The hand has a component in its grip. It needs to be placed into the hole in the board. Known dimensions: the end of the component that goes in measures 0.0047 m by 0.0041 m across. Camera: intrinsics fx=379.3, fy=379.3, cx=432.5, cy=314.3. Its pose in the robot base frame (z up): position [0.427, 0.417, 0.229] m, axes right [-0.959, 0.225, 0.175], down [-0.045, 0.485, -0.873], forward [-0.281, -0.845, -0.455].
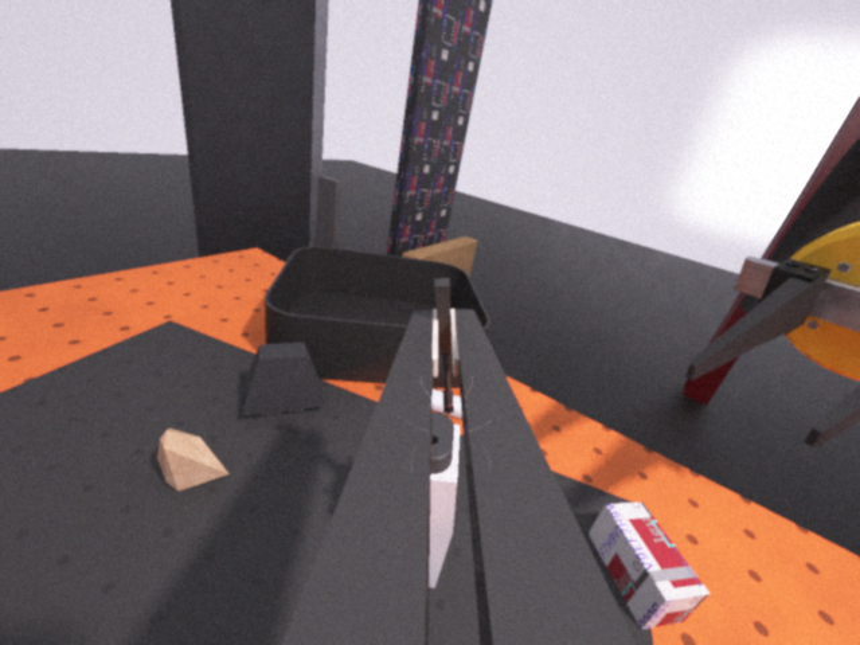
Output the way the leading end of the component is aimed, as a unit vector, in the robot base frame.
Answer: [-0.22, 0.08, -0.97]
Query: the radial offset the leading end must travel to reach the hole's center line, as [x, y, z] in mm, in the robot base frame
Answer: [5.8, -0.2, -0.8]
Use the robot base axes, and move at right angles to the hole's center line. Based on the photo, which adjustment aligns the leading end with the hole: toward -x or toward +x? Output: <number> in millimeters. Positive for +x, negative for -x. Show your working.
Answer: Move to the right ≈ -5.7 mm, along [-0.95, 0.28, 0.15]
Move further from the camera ≈ -1.5 mm, along [-0.28, -0.96, -0.01]
x: -5.7 × -0.95 + -1.5 × -0.28 = 5.8 mm
Final answer: +5.8
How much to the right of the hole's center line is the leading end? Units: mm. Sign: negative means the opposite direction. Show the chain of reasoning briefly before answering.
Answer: Leading end at (448, 410), hole at (432, 439)
Gap along the axis ≈ 14.4 mm
Pushed straight in, it lands at (446, 438)
Its miss has a component of 14.2 px to the right
Scale that way ≈ 2.49 px/mm
Offset = 14.2 / 2.49 = 5.7 mm
Final answer: +5.7
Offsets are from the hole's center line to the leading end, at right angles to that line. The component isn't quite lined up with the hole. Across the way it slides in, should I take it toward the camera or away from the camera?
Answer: toward
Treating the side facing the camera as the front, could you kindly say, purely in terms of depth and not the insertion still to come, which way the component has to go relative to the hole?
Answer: Toward the front
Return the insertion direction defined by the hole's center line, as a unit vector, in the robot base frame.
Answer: [-0.14, 0.05, -0.99]
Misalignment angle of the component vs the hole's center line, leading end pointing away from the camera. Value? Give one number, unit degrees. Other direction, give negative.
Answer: -1
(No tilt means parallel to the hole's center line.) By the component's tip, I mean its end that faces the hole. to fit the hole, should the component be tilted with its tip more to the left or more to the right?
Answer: left
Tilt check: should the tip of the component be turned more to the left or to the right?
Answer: left
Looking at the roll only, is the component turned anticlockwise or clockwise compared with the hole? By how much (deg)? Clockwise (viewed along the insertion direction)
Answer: Can't tell exactly from this view: somewhere between 1 degree clockwise and 35 degrees anticlockwise. A closer look or another angle would help.
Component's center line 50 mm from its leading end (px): (442, 290)
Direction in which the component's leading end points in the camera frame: [0.06, 0.90, 0.44]
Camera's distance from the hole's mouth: 16.0 cm
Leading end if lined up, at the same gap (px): (433, 411)
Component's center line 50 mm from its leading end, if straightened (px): (456, 291)
